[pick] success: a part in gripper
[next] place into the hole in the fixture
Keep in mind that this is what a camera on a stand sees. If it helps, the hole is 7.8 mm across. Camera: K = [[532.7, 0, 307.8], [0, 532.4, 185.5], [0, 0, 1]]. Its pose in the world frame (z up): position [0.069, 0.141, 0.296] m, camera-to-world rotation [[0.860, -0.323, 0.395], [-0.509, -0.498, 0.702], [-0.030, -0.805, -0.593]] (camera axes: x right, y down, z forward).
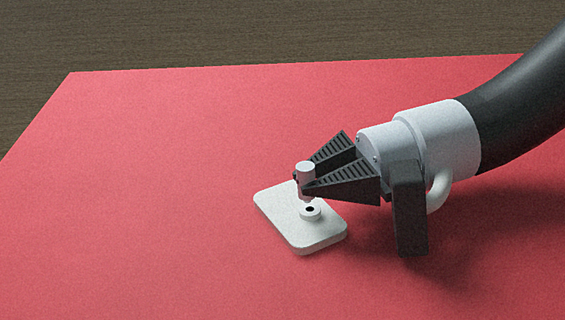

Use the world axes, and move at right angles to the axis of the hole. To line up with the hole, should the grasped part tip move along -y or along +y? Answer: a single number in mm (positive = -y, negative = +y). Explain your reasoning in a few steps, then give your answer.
Move right ≈ 1.8 mm, along [0.87, -0.49, 0.00]
Move farther from the camera ≈ 3.7 mm, along [0.49, 0.87, 0.00]
y: 1.8 × -0.49 + 3.7 × 0.87 = 2.3 mm
=> -2.3

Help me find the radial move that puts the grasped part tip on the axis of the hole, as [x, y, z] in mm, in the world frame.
[3.4, 2.3, 0.0]

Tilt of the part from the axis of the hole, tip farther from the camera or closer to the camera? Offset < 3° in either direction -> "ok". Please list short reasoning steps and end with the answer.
If it were straight, the part would be seen about 52° from end-on
It's seen about 53° from end-on
Its back end leans 53 - 52 = 1° farther from the camera, so its tip points closer to the camera
=> ok

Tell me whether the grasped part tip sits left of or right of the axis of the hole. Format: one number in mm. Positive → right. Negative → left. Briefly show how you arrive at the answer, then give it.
Tip at (307, 200), hole at (309, 209)
Gap along the axis ≈ 11.6 mm
Pushed straight in, it lands at (307, 211)
Its miss has a component of 2.2 px left
Scale that way ≈ 1.19 px/mm
Offset = 2.2 / 1.19 = 1.8 mm
=> -1.8

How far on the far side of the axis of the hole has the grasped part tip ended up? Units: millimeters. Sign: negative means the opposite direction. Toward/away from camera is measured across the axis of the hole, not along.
-3.7

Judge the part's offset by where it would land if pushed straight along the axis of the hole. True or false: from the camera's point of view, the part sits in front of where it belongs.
True
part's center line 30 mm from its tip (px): (305, 170)
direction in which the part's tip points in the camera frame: [0.05, 0.81, 0.58]
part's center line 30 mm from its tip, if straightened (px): (306, 171)
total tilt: 1°
